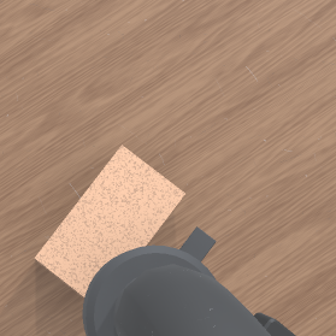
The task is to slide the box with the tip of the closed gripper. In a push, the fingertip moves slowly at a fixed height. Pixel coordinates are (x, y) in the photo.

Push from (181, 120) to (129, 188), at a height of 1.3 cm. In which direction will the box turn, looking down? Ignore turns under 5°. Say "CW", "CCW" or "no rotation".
no rotation
